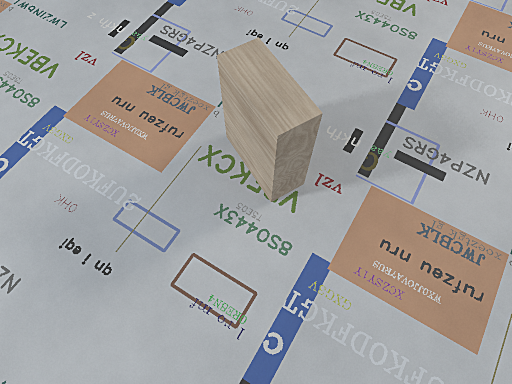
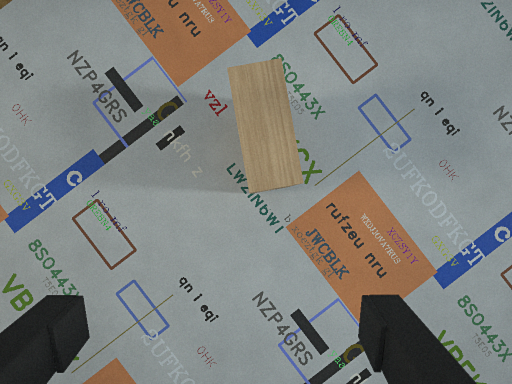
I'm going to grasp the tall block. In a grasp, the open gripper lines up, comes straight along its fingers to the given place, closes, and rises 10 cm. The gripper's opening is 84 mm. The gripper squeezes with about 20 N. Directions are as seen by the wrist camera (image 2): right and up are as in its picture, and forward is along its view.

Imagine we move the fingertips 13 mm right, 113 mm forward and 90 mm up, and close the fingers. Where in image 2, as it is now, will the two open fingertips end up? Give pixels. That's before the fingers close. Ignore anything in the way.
(197, 115) and (322, 114)

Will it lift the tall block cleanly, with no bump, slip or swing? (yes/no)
yes
